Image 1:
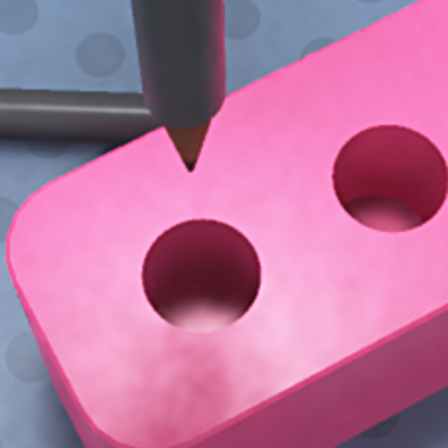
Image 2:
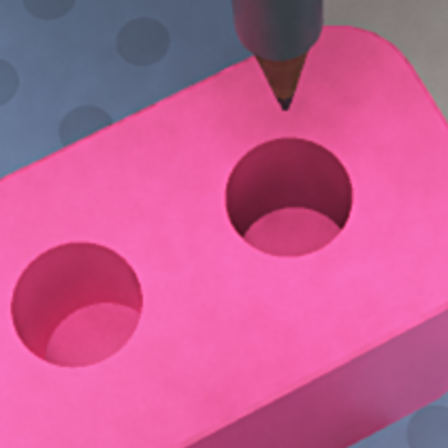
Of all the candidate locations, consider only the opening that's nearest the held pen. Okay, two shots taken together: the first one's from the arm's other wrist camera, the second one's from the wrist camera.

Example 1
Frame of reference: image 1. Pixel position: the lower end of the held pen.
(190, 168)
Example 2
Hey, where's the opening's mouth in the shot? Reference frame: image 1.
(201, 274)
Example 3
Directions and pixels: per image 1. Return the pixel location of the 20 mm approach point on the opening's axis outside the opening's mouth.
(197, 220)
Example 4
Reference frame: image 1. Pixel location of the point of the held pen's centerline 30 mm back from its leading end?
(181, 53)
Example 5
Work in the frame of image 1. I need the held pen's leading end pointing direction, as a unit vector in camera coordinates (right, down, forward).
[0.00, 0.37, 0.93]
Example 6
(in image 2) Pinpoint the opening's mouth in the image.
(288, 196)
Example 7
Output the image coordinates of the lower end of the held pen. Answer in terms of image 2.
(285, 107)
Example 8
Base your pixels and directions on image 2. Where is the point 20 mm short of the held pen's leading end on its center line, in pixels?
(279, 26)
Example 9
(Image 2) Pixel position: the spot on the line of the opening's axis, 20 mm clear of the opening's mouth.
(284, 136)
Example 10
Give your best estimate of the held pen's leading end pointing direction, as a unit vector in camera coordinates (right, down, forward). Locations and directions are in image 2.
[0.00, 0.37, 0.93]
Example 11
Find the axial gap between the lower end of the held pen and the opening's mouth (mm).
32.4 mm
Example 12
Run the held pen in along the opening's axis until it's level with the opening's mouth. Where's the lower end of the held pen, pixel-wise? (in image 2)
(293, 209)
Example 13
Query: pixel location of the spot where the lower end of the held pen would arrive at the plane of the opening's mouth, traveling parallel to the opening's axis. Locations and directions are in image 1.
(197, 262)
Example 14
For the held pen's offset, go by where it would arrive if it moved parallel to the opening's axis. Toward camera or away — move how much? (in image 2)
1.8 mm away from the camera.
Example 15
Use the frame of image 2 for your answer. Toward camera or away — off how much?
1.8 mm toward the camera.
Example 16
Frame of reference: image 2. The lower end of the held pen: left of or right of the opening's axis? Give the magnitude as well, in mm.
right, 0.4 mm
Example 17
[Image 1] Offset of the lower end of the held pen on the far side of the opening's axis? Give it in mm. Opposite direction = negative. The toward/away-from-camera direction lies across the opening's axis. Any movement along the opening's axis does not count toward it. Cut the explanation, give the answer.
+1.8
